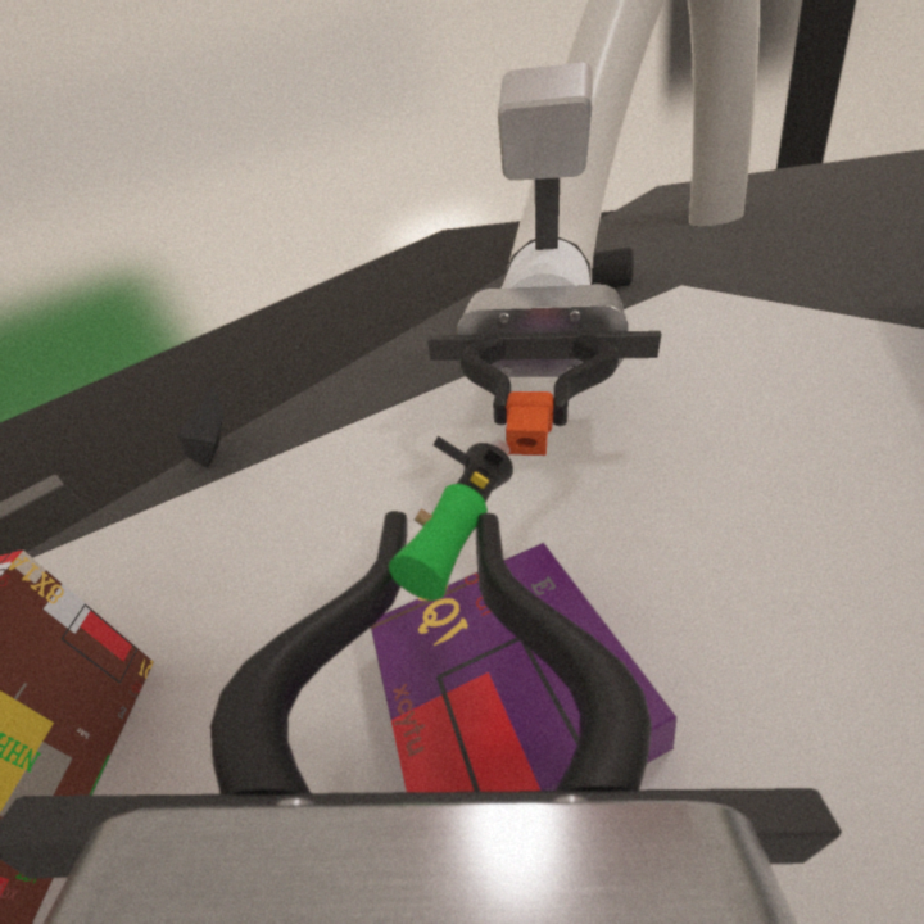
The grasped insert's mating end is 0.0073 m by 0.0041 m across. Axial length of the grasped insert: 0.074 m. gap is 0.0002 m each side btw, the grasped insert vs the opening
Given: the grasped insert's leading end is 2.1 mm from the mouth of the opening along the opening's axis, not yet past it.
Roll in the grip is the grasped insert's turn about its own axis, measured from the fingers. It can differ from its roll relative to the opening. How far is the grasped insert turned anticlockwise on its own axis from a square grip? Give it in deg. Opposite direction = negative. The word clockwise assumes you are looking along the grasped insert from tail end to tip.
-25
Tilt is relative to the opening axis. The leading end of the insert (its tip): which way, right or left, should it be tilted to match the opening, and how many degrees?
Left, 9°
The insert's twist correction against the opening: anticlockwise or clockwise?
The twist correction is anticlockwise.
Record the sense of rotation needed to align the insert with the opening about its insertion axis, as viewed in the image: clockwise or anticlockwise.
anticlockwise
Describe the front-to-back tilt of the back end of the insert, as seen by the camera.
Leaning toward the camera
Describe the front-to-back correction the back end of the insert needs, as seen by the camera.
Leaning away from the camera
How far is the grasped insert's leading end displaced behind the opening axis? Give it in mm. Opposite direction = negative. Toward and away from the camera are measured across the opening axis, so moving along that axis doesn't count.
1.3
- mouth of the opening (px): (526,443)
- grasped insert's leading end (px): (500,445)
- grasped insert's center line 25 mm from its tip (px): (481,477)
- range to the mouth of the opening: 16.2 cm
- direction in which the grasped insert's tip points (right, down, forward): [0.31, -0.44, 0.84]
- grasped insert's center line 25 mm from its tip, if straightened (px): (491,490)
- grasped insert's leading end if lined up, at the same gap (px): (525,446)
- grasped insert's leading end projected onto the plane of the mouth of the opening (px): (501,442)
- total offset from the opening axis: 8.8 mm
